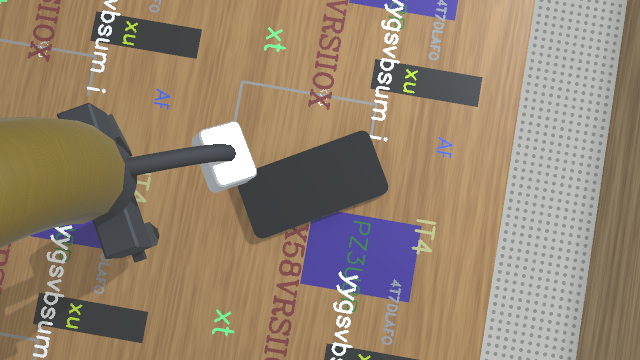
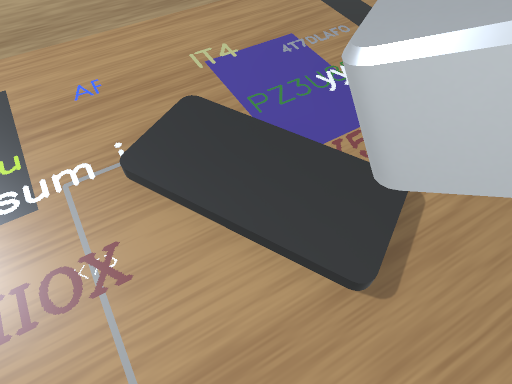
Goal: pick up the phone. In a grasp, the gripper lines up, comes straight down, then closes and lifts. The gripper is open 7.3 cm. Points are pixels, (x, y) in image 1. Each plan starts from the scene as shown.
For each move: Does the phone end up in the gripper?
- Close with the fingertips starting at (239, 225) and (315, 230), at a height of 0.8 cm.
No
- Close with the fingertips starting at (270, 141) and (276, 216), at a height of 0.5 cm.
No
